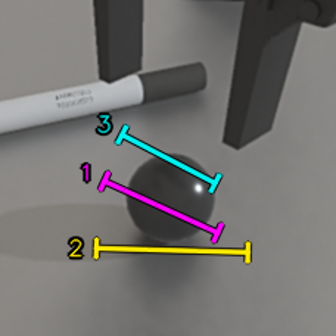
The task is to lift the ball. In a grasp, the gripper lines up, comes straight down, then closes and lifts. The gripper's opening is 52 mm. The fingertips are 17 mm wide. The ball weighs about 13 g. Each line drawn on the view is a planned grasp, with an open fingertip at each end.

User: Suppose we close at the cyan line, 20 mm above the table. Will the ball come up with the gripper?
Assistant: No
